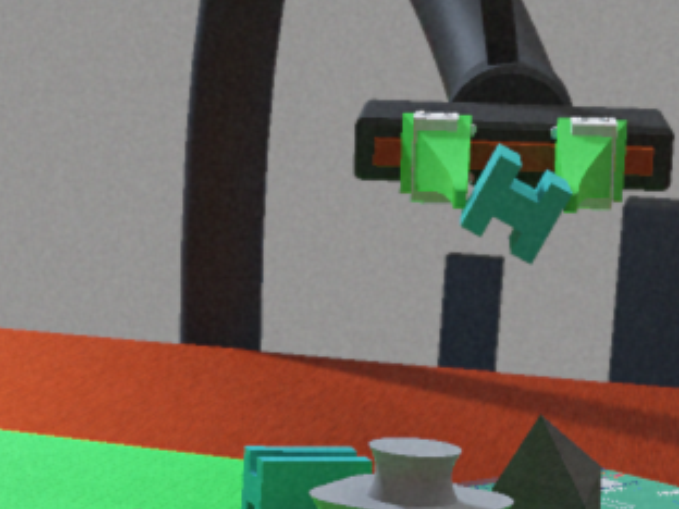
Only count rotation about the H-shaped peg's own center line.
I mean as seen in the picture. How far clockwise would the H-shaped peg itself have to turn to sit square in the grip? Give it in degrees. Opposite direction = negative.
-26.6

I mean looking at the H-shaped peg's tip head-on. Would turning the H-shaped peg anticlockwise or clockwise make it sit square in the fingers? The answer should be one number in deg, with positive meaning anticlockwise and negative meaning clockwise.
26.6

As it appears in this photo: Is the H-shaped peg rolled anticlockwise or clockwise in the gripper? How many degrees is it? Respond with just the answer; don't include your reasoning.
clockwise, 26.6 degrees

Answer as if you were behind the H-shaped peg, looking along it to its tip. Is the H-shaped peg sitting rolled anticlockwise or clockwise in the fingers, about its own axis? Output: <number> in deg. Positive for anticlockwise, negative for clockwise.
26.6
